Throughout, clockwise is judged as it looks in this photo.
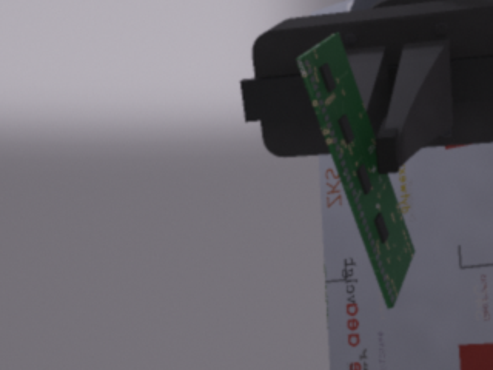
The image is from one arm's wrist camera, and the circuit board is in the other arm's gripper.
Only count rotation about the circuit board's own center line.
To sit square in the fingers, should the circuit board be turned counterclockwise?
no

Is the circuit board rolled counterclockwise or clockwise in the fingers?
counterclockwise
